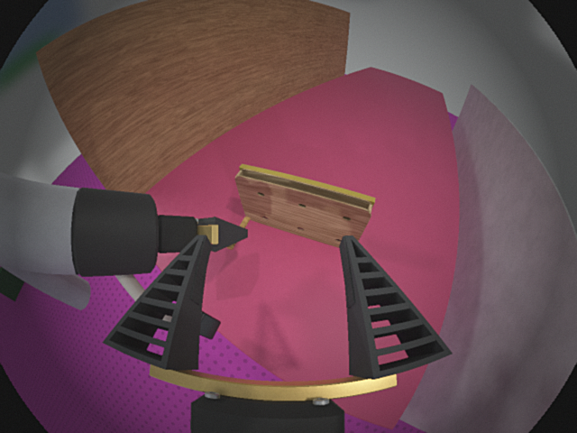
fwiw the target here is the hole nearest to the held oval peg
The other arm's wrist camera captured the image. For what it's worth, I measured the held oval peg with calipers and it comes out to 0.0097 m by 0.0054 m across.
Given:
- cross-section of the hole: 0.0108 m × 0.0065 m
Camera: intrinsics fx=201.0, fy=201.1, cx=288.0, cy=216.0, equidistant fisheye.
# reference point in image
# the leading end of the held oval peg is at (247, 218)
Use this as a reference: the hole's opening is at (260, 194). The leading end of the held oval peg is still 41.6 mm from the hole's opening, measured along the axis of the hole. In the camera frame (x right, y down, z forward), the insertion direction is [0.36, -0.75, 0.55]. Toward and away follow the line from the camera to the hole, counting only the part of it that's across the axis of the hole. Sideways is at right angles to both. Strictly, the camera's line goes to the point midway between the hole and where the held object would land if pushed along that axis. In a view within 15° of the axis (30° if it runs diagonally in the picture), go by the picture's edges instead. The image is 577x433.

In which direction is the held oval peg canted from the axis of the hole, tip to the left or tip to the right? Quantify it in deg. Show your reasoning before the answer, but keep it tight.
Tip at (247, 218)
30 mm back along its center line: (235, 238)
If it were straight, that would be at (235, 238)
The difference has a component of 0.0 px to the left
At about 0.89 px/mm, that's 0.0 / 0.89 = 0.0 mm
Its rear end leans asin(0.0 / 30) = 0° that way
Answer: 0°
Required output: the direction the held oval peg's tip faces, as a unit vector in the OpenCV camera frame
[0.36, -0.75, 0.55]
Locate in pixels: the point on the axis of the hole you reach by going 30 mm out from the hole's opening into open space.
(250, 211)
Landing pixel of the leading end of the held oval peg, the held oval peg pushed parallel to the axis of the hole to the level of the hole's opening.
(262, 194)
